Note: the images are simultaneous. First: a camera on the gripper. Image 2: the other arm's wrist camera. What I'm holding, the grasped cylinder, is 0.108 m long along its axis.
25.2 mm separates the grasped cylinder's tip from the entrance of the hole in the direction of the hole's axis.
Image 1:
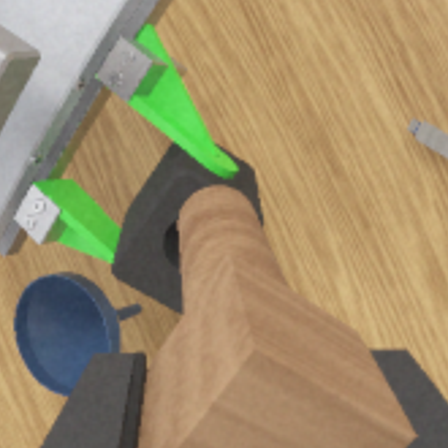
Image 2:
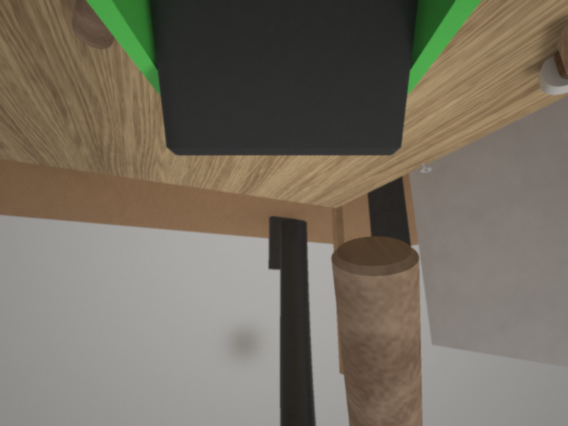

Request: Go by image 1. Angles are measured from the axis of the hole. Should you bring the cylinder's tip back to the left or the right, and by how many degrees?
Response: The right, 3.5°
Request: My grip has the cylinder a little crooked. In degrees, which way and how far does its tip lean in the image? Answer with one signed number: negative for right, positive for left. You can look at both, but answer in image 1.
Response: 3.5°
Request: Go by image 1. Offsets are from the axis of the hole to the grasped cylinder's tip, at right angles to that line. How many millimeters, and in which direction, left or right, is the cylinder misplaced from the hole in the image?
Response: 6.1 mm, right
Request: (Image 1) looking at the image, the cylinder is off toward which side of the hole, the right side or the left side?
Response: the right side
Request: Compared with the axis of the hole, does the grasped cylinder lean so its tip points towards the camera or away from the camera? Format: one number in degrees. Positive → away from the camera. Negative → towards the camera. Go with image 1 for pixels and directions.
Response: 7.5
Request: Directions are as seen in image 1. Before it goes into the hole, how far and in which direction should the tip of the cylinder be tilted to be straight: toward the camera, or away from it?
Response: 7.5° toward the camera
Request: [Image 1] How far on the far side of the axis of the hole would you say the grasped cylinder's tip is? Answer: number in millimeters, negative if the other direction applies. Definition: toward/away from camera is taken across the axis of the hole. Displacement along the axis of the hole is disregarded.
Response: -19.9
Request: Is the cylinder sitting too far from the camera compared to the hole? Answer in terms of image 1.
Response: No
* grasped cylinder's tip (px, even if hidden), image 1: (217, 222)
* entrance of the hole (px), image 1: (196, 244)
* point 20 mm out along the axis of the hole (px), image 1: (195, 274)
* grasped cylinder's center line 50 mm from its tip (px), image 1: (234, 293)
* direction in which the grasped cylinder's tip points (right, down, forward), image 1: [-0.09, -0.47, 0.88]
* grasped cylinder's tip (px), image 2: (372, 249)
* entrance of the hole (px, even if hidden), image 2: (295, 148)
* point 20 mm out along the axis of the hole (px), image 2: (294, 223)
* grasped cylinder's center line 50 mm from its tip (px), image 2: (382, 400)
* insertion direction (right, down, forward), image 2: [0.00, -0.96, -0.29]
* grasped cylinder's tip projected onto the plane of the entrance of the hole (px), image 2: (382, 150)
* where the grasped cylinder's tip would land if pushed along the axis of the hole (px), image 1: (216, 188)
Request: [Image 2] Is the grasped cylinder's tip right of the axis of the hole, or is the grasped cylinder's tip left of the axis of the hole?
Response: right
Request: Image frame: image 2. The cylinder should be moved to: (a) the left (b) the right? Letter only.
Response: a
